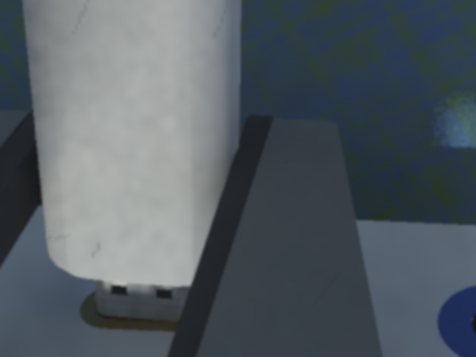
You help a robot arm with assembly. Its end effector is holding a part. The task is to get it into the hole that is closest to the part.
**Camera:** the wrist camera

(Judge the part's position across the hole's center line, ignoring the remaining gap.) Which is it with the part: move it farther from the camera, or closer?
Move it farther from the camera, 0.8 mm.

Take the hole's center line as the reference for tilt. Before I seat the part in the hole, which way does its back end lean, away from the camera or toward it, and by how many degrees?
Toward the camera, by 9 degrees.
